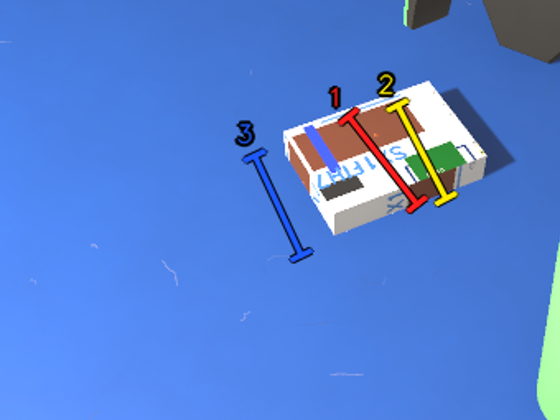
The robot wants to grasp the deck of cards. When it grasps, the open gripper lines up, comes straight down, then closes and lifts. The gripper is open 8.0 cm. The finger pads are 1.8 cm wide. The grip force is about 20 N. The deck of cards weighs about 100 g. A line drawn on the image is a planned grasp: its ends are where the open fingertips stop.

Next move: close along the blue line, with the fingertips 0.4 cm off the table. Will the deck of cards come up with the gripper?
No.
